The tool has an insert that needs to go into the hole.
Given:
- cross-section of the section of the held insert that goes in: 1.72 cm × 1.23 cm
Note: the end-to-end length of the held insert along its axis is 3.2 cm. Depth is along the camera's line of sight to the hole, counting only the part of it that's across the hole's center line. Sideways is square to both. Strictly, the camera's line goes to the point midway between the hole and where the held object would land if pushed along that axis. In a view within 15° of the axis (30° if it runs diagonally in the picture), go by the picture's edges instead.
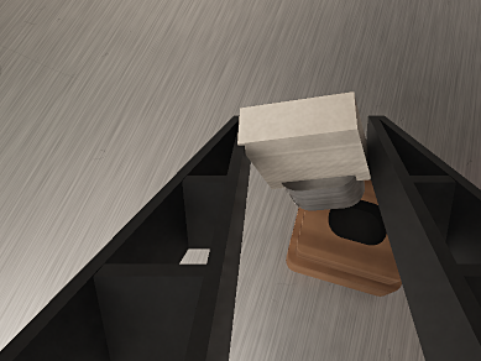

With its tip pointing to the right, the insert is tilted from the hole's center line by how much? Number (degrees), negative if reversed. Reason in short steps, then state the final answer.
Tip at (328,185)
30 mm back along its center line: (297,122)
If it were straight, that would be at (350,132)
The difference has a component of 50.9 px to the left
At about 5.56 px/mm, that's 50.9 / 5.56 = 9.2 mm
Its tail end leans asin(9.2 / 30) = 18° that way, so its tip points to the right
Answer: 18
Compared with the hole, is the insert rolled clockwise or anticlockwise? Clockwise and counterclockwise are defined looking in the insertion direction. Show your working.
Across its tip, its midline runs from (294,188) to (362,181)
Matched to the hole, that would run from (295,180) to (362,190)
So it's rolled about 15° anticlockwise
Answer: anticlockwise
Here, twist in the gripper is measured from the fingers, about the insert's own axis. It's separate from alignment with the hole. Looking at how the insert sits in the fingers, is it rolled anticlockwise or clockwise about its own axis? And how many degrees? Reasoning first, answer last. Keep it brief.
Across its tip, its midline runs from (294,188) to (362,181)
Square in the fingers, that would run from (294,189) to (362,181)
So it's rolled about 1° clockwise
Answer: 1° clockwise
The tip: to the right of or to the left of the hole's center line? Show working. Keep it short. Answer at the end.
Tip at (328,185), hole at (358,220)
Gap along the axis ≈ 29.7 mm
Pushed straight in, it lands at (314,216)
Its miss has a component of 39.2 px to the left
Scale that way ≈ 3.51 px/mm
Offset = 39.2 / 3.51 = 11.2 mm
Answer: left
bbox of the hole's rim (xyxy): [328, 196, 388, 245]
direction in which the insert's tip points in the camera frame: [0.27, 0.55, 0.79]
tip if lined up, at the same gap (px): (382,189)
